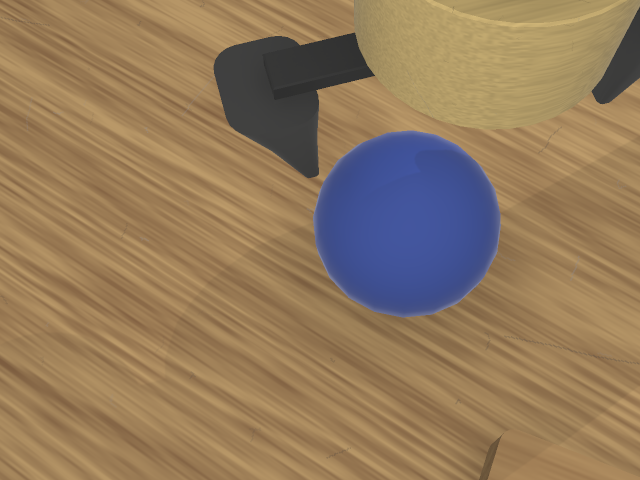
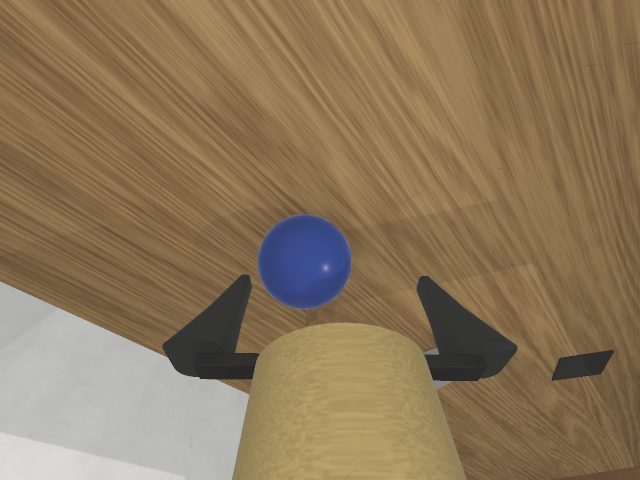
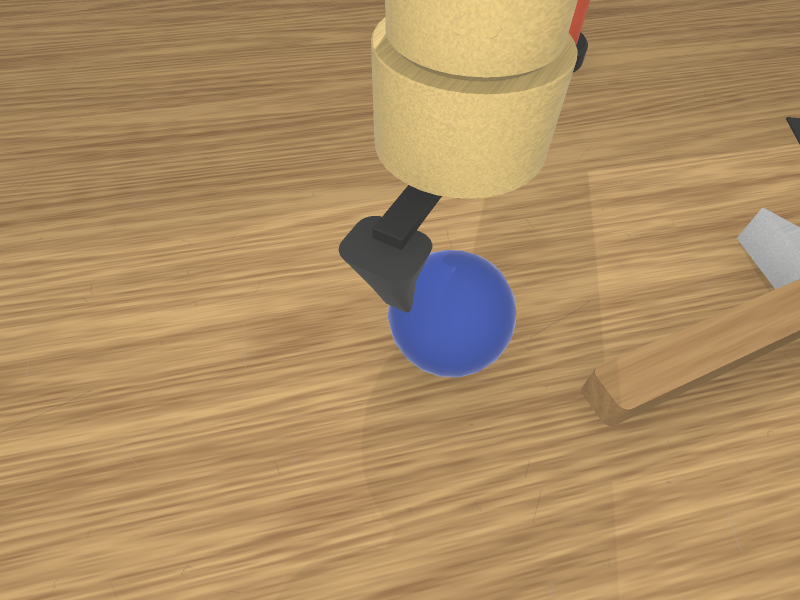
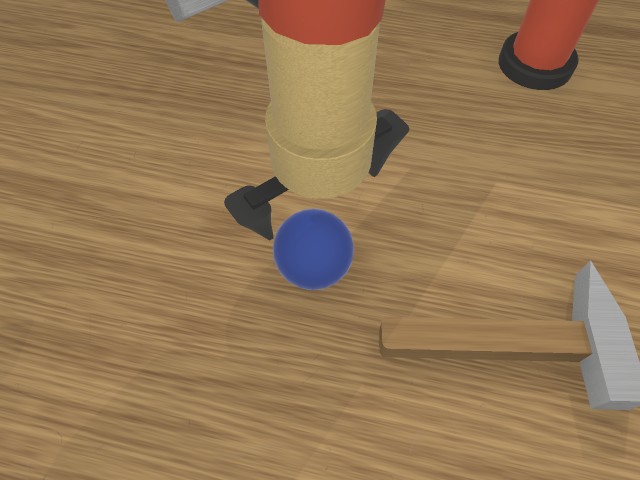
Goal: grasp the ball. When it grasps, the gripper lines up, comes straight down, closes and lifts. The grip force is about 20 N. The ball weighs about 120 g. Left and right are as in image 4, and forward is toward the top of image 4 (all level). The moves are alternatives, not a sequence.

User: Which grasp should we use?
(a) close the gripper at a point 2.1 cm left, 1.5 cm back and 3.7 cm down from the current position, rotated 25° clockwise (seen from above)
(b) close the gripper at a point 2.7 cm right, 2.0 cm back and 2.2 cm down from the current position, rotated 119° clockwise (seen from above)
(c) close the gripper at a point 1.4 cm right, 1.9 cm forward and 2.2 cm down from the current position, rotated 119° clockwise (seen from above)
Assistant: (a)
